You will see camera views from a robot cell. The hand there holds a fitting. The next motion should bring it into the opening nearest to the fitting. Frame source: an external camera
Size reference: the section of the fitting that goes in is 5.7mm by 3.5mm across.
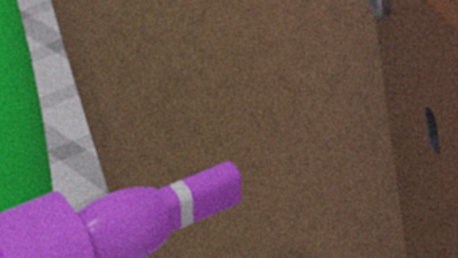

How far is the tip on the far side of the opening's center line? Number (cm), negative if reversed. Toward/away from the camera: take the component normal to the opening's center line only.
0.3
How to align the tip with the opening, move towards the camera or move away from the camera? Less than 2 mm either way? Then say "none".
Towards
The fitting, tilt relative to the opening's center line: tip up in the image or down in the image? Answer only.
Up
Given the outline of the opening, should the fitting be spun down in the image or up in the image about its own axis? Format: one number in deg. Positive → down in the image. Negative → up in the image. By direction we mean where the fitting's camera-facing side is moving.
-16
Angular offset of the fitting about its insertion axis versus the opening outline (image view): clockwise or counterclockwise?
clockwise
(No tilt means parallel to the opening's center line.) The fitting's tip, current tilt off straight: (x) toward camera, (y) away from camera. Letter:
y
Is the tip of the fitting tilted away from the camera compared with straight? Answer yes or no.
yes
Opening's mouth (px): (432, 130)
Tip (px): (234, 181)
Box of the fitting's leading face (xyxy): [227, 160, 241, 202]
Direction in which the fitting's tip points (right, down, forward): [0.83, -0.29, 0.48]
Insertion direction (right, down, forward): [0.93, -0.23, 0.28]
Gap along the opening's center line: 2.6 cm
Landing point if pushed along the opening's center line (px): (423, 127)
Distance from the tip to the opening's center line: 0.4 cm
